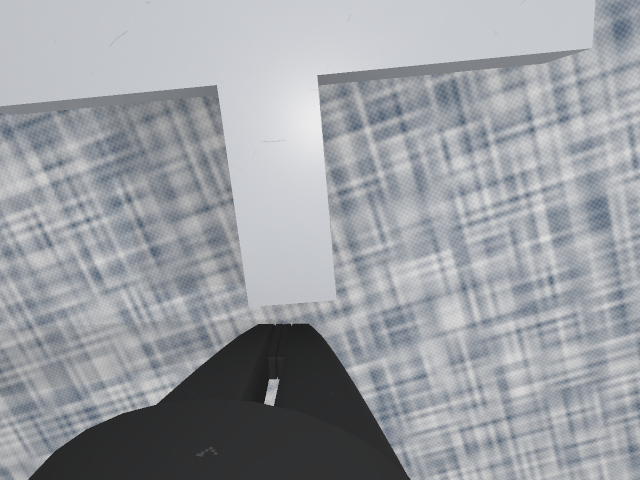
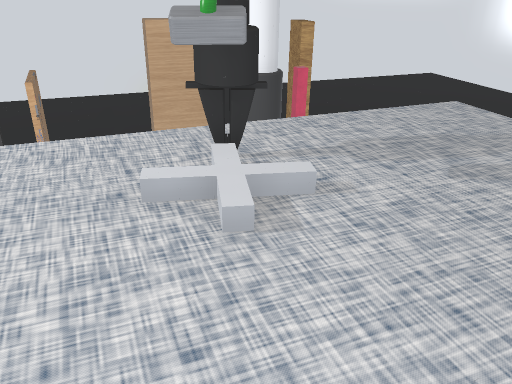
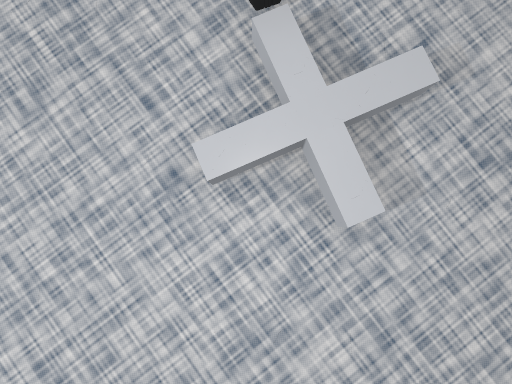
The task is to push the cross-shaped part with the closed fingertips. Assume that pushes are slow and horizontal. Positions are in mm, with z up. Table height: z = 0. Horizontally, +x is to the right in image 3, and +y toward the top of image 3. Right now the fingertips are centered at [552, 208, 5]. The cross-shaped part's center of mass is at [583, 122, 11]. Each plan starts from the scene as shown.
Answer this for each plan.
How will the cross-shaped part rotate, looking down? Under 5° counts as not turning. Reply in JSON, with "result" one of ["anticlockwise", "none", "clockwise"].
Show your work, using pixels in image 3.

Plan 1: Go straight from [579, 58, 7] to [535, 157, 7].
Center of mass: [313, 118]
Path: [306, 214] to [241, 70]
Looking along the push, its line passes 30 mm left of the center of mass.
Pushing on the left turns it clockwise.
Answer: {"result": "clockwise"}

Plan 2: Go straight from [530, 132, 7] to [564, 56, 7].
Center of mass: [313, 118]
Path: [234, 105] to [283, 216]
Looking along the push, its line passes 44 mm right of the center of mass.
Pushing on the right turns it counterclockwise.
Answer: {"result": "anticlockwise"}
